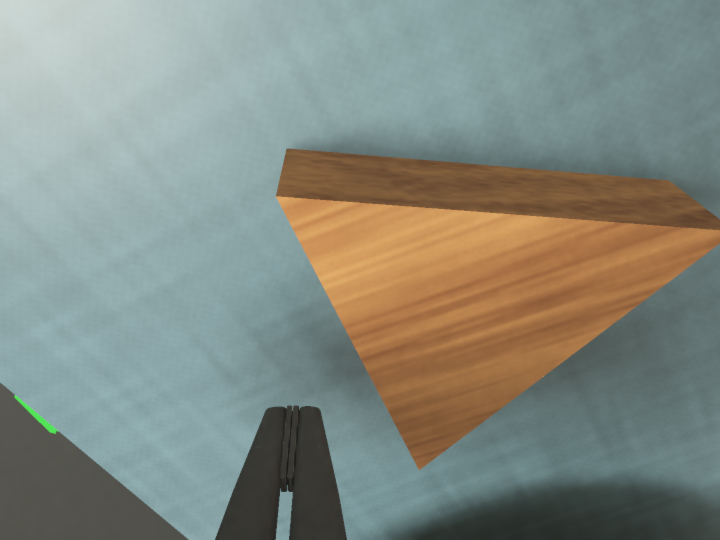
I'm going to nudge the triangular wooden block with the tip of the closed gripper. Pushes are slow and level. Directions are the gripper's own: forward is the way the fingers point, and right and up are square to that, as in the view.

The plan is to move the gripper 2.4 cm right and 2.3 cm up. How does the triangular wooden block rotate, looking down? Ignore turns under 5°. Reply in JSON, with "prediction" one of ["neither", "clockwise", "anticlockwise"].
{"prediction": "neither"}
